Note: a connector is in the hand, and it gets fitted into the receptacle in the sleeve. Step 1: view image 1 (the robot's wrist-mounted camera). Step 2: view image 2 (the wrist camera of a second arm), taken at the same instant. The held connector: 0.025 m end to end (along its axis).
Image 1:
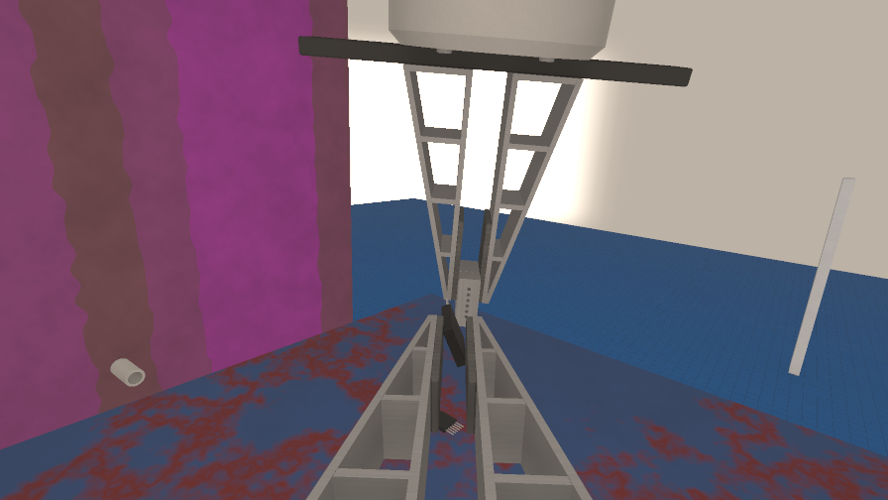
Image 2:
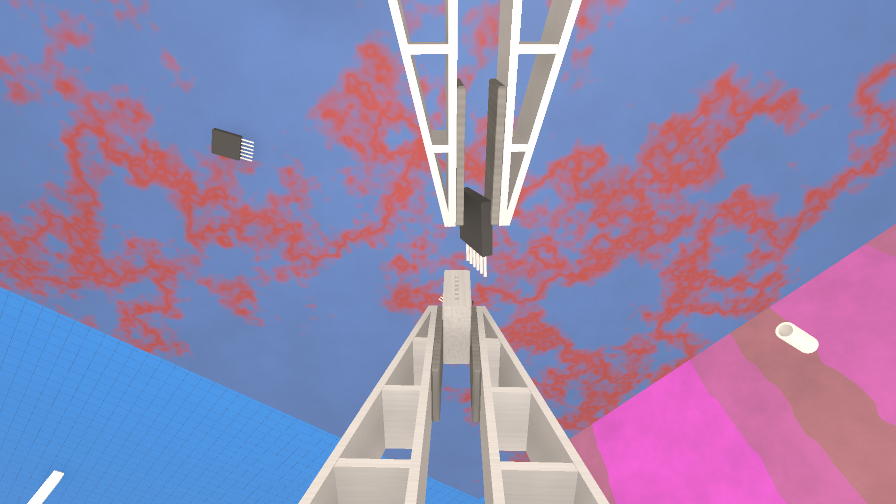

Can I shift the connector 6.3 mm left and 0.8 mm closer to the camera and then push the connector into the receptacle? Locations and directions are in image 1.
No. That move goes the wrong way. Swing the connector's tail end 3° left and 4° closer to the camera, pivoting on its leading end. Roll it 24° clockwise, as seen from its tail end. Move the connector 6.3 mm right and 0.8 mm closer to the camera. Then push it straight in.
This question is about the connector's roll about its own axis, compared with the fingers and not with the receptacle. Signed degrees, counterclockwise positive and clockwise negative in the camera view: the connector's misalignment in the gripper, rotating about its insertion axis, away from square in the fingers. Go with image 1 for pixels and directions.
20°
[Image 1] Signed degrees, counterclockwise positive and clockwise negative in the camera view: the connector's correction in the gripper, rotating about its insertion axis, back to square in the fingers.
-20°
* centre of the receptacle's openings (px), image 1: [467, 303]
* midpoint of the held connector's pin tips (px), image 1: [452, 312]
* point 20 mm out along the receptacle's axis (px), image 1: [468, 326]
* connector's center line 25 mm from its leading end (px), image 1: [454, 347]
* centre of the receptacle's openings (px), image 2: [457, 287]
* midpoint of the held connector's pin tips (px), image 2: [476, 268]
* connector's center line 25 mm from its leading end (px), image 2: [474, 195]
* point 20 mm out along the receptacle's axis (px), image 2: [457, 233]
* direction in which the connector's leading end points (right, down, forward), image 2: [0.05, 0.90, 0.43]
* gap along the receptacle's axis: 6.6 mm
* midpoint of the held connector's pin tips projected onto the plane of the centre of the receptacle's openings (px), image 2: [475, 285]
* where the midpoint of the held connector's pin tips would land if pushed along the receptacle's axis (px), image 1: [452, 305]
